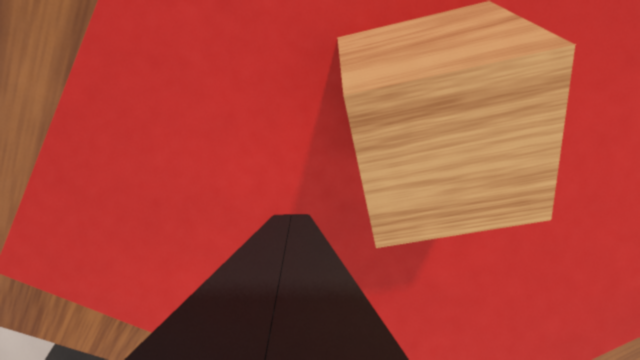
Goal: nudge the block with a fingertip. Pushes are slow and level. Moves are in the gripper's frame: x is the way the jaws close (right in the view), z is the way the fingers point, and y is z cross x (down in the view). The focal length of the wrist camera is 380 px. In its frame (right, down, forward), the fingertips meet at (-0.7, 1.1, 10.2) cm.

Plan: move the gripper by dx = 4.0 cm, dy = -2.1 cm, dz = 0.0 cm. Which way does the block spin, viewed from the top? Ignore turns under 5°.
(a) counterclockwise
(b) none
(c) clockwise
b

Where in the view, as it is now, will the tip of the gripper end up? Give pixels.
(457, 148)
